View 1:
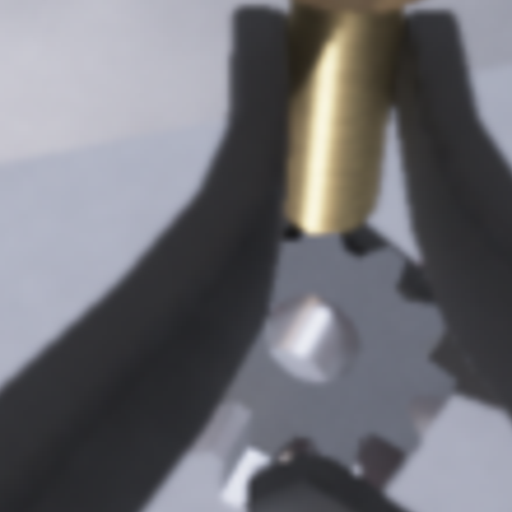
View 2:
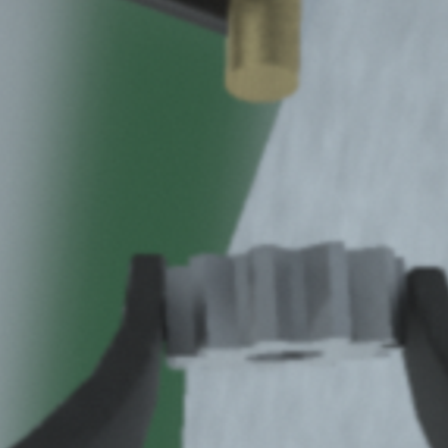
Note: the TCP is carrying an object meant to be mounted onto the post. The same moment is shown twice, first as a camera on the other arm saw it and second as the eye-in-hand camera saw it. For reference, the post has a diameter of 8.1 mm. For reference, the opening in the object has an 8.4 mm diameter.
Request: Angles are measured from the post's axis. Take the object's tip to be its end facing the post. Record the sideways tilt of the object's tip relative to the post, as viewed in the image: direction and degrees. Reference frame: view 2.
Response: Left, 6°

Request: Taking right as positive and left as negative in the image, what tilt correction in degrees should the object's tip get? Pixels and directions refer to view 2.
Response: 6°

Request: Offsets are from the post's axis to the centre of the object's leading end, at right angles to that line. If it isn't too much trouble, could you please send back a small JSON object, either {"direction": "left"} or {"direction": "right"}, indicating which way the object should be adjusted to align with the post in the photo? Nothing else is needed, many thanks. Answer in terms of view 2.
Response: {"direction": "left"}

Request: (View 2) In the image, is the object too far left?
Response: No

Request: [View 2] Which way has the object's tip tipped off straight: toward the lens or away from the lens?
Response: Toward the lens, by 13°.

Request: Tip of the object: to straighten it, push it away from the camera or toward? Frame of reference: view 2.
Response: Away
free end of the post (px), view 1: (327,192)
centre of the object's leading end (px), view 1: (313,338)
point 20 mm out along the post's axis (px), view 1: (311,347)
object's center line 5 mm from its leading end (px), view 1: (296,365)
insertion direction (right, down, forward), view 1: [-0.05, -0.64, -0.77]
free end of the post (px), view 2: (262,83)
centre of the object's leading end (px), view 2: (279,267)
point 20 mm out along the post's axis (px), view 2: (255,248)
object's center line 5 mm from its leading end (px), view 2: (282,314)
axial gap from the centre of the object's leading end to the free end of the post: 22.2 mm
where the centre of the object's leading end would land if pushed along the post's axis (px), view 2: (286,83)
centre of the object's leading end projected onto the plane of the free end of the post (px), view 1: (331,167)

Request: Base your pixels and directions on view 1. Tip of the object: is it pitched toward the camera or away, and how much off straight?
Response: Toward, 5°

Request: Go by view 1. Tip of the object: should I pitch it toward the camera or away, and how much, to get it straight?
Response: Away, 5°
